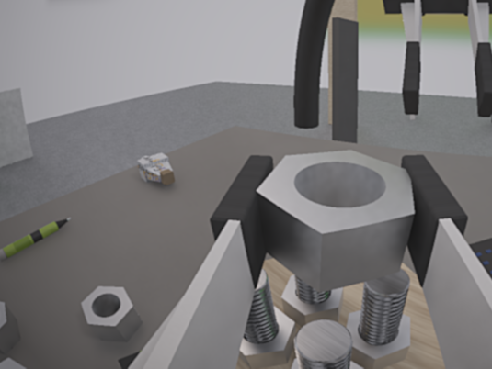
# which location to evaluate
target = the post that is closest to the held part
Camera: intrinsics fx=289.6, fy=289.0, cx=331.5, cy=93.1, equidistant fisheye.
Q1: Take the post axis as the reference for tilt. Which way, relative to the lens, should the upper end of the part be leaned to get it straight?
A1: Away from the lens
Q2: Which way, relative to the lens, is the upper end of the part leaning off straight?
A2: Toward the lens
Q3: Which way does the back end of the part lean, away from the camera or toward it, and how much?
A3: Toward the camera, 2.5 degrees.
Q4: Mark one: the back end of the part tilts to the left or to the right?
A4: right
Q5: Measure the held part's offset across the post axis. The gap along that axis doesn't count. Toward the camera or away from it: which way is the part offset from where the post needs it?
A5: Away
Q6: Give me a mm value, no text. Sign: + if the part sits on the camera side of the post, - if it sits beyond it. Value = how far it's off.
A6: -3
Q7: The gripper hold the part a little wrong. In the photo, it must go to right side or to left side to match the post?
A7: Left side
